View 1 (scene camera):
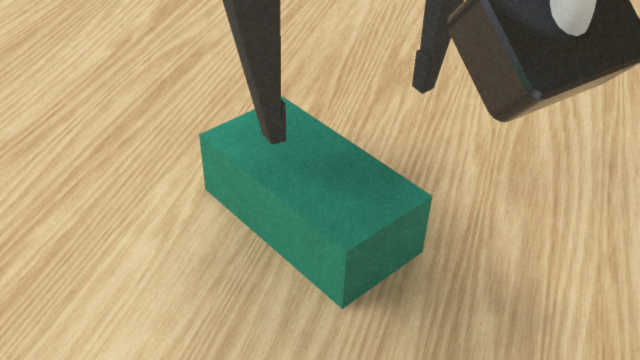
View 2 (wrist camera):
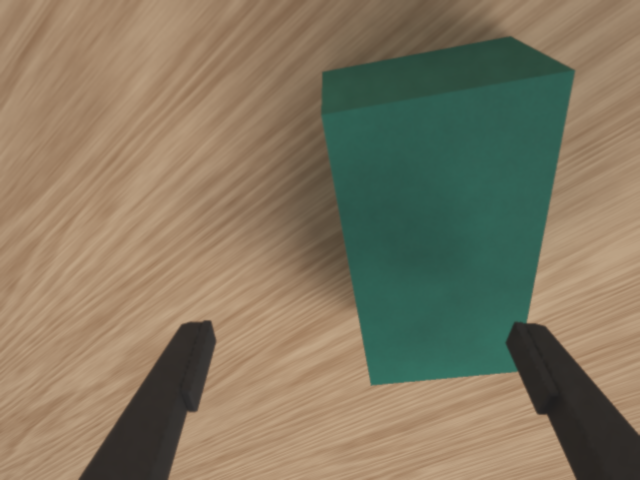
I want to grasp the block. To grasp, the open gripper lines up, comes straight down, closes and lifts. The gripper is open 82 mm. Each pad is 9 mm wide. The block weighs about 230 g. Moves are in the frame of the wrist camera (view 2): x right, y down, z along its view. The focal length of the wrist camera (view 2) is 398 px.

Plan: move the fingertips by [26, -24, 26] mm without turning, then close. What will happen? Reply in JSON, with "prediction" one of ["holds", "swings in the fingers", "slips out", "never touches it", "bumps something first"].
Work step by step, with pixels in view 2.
Open fingertips: [310, 243] and [549, 244]
Their height above the table: 23 mm
Way in: clear.
The fingers overlap it by 15 mm from their tips.
Width at the pads: 58 mm
Once gripped, the pads press on it about 10° from head-on.
Weight: about 230 g
Center of mass: [430, 237], 2 mm horizontally from the middle of where it's gripped
The pads can hold that.
Answer: {"prediction": "holds"}

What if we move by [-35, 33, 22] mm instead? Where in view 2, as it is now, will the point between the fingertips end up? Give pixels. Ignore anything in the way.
[250, 413]

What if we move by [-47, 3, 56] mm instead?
[235, 308]

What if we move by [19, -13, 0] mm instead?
[428, 285]

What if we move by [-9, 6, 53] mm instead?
[326, 315]

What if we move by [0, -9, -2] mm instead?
[361, 298]

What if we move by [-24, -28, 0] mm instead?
[274, 230]

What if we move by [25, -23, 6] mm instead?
[443, 248]

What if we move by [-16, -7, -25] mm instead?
[298, 323]
